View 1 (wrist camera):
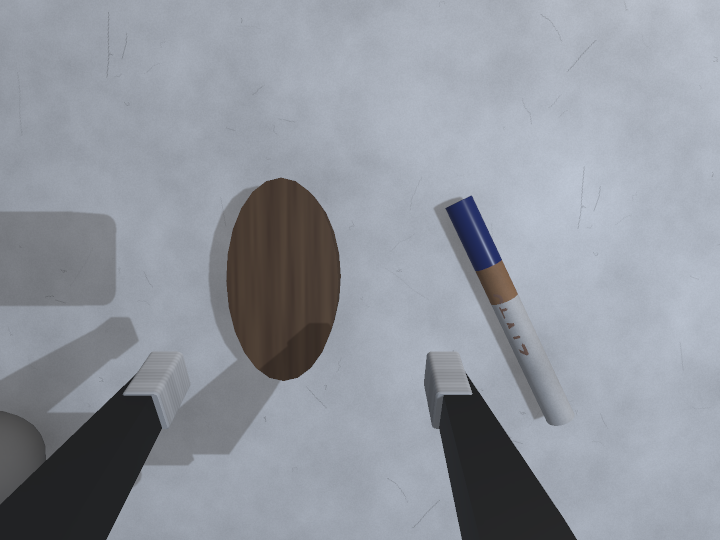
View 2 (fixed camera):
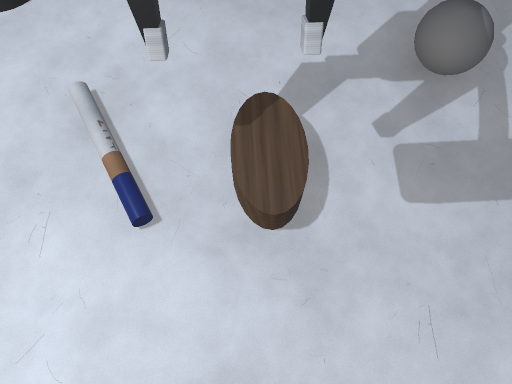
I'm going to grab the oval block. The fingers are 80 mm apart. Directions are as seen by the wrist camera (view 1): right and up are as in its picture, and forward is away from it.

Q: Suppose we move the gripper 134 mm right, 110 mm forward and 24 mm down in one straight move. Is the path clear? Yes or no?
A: No

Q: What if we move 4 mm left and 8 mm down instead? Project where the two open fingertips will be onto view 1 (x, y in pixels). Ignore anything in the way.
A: (174, 391) and (411, 391)

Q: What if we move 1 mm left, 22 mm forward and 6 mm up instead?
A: (209, 339) and (413, 339)
